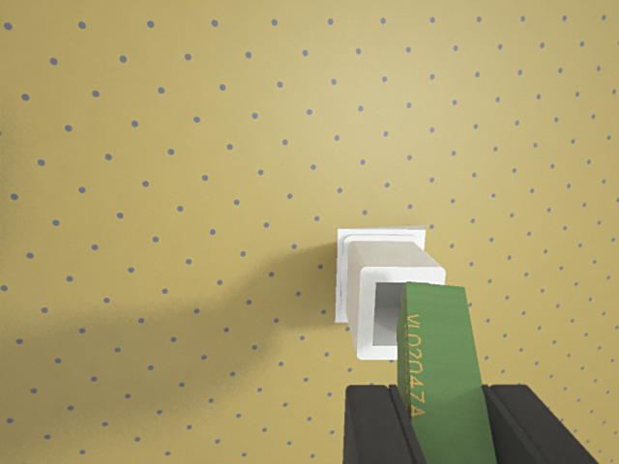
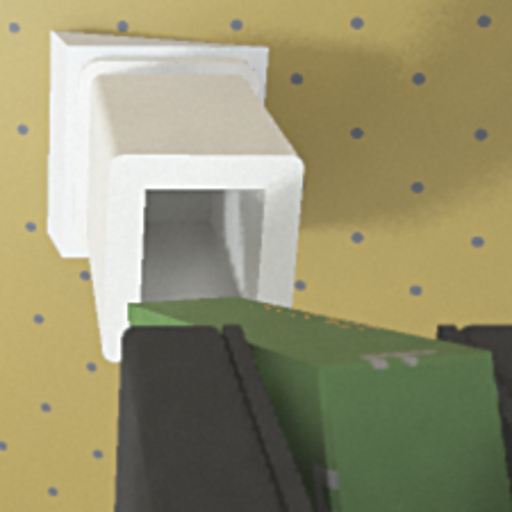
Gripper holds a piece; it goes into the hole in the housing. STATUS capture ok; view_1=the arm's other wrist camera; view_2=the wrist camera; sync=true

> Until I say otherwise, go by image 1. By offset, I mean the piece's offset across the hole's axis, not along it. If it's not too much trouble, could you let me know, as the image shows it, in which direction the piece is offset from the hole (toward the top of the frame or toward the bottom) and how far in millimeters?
Toward the top of the frame, 8.4 mm
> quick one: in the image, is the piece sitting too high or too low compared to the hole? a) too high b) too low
a
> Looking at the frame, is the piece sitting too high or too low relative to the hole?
Too high
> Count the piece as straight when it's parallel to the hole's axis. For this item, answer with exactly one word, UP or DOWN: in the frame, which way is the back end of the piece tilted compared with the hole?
DOWN
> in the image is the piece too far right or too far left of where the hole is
too far right
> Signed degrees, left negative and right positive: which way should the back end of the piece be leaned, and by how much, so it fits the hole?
+10°
